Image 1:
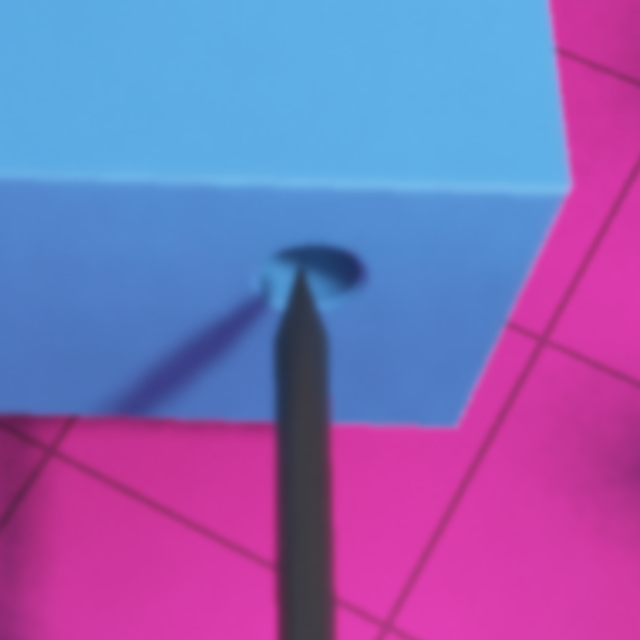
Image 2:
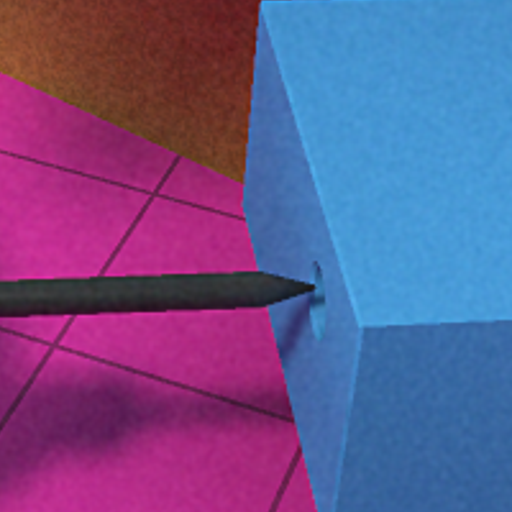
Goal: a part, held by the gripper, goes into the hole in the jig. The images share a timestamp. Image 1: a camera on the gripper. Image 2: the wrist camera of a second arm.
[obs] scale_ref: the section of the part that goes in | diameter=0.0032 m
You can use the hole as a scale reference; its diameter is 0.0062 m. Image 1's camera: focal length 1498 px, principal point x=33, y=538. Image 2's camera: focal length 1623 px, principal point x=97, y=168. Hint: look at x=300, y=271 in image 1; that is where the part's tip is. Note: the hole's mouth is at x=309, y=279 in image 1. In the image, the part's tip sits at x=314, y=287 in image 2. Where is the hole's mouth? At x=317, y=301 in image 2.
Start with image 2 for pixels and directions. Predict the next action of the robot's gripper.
Move the part 1.2 mm toward the bottom of the picture. Then push it straight in.
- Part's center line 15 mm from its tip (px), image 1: x=303, y=496
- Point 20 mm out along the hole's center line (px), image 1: x=319, y=584
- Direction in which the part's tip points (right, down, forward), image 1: [0.06, -0.90, 0.43]
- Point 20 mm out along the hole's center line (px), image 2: x=87, y=311
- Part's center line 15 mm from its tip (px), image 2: x=142, y=293
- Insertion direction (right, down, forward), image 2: [1.00, -0.04, 0.07]
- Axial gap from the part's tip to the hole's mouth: 0.2 mm
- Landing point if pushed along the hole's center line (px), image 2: x=316, y=287
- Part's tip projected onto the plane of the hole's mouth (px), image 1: x=300, y=269
